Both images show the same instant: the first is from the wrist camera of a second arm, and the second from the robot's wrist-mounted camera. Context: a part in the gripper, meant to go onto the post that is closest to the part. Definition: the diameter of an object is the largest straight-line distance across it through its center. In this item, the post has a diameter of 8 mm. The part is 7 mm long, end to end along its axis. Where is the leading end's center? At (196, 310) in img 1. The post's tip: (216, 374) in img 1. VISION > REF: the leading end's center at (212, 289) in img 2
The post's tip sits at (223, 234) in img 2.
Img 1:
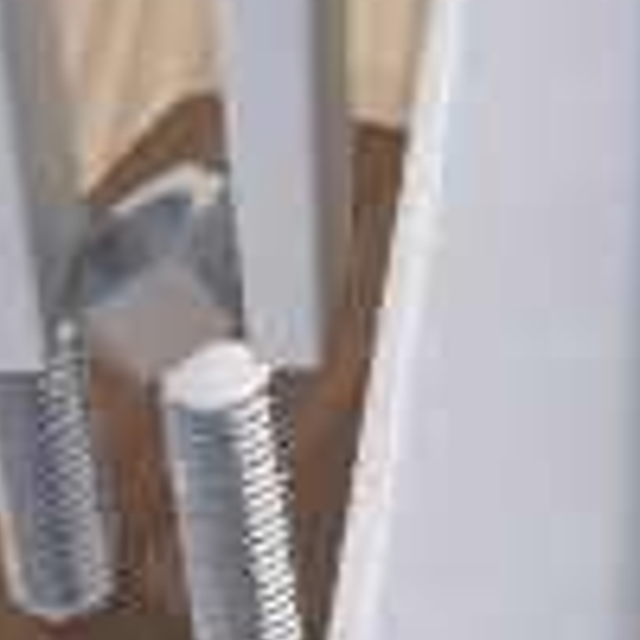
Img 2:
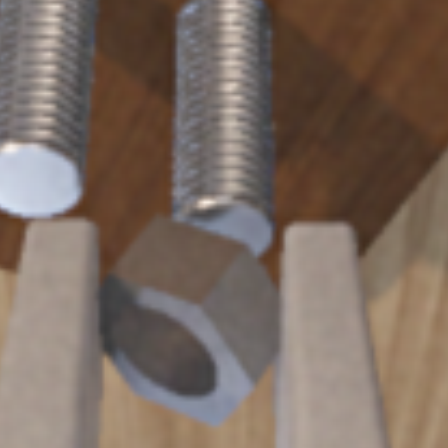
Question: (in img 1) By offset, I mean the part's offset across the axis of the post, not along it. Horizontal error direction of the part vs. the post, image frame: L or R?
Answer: L
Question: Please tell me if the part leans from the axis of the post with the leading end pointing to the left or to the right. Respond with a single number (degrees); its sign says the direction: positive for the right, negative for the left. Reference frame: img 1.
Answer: 29
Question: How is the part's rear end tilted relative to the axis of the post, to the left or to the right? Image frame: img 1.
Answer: Left
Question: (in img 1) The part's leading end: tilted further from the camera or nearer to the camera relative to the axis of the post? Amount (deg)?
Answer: Nearer, 10°
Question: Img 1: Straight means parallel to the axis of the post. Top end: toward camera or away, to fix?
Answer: toward
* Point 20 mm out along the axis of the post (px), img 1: (182, 126)
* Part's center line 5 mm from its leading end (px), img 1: (151, 255)
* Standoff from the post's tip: 5.3 mm
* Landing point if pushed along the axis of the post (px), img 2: (213, 233)
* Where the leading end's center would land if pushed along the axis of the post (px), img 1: (204, 373)
